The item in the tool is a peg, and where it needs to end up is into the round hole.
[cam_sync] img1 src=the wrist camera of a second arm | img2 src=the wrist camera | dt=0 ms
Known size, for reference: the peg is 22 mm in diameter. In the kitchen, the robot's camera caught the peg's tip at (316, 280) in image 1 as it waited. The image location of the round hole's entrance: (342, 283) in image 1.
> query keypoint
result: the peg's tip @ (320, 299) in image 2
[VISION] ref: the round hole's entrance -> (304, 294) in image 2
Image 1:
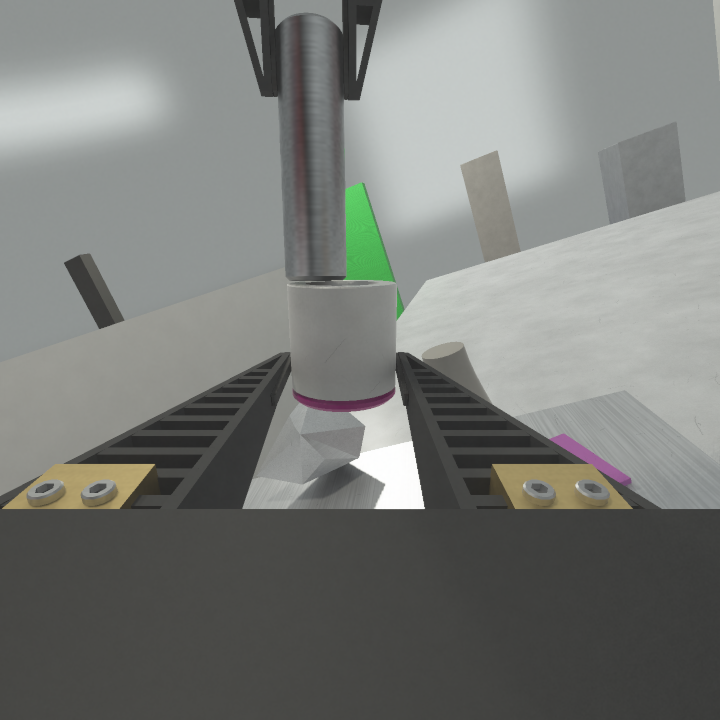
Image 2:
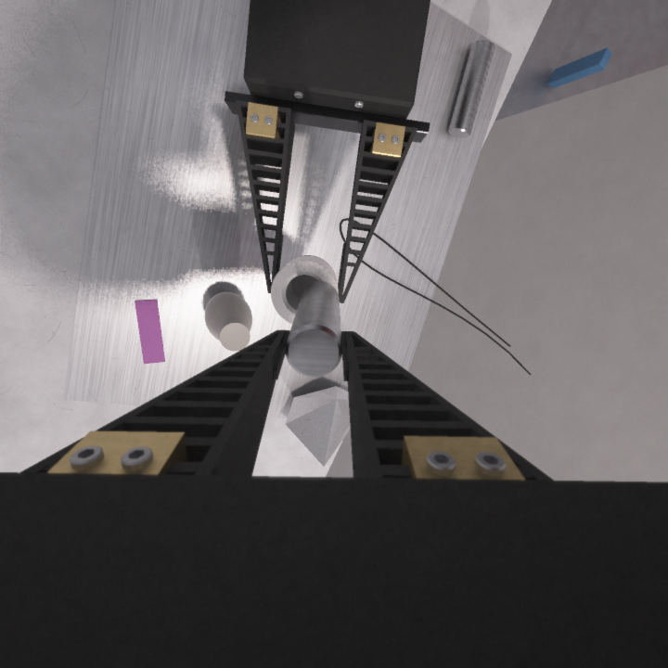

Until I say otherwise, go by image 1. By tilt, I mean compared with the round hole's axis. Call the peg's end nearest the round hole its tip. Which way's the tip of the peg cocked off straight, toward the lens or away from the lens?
Toward

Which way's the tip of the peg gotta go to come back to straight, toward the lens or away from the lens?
Away

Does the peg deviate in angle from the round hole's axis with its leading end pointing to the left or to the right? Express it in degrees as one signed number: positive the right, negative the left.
0

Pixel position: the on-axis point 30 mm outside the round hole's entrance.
(340, 193)

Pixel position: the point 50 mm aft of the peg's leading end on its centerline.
(312, 130)

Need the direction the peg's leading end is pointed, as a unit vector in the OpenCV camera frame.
[0.01, 0.98, 0.19]

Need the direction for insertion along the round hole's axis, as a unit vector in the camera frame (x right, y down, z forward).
[0.01, 0.97, 0.25]

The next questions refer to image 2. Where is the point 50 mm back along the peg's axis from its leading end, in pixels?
(316, 327)

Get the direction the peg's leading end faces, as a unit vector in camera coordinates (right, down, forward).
[0.00, -0.34, 0.94]

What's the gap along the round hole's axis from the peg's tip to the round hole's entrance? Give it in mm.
1 mm

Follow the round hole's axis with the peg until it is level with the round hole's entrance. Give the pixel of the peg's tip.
(320, 299)

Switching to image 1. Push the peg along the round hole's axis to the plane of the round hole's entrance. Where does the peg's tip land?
(316, 282)

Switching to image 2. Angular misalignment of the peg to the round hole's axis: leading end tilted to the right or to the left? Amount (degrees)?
0 degrees
